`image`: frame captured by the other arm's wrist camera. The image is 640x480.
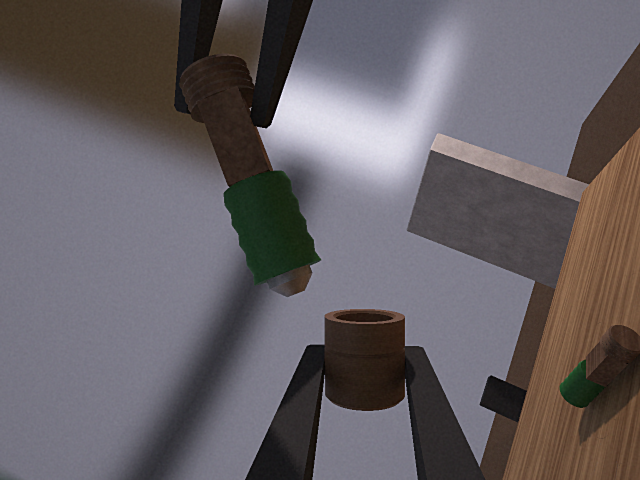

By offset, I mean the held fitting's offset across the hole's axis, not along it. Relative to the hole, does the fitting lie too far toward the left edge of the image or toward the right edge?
It lies too far toward the left edge.
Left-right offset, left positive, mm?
21.0 mm
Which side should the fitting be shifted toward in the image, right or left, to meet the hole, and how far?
Right, 21.0 mm
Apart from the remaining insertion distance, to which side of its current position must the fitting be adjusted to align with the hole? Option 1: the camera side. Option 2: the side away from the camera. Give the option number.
1
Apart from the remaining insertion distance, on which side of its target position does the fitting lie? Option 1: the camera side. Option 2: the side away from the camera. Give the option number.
2
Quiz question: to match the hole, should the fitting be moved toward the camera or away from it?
Toward it
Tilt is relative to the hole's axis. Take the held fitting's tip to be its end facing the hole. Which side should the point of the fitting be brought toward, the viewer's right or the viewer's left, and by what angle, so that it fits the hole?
The viewer's left, 21°
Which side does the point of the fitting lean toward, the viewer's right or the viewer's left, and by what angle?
The viewer's right, 21°
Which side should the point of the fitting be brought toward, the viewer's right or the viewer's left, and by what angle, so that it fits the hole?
The viewer's left, 21°
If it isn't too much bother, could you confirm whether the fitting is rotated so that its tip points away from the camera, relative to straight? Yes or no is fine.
No
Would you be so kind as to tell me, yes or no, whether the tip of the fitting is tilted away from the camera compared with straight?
No
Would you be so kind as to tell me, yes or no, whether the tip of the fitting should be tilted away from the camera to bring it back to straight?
Yes
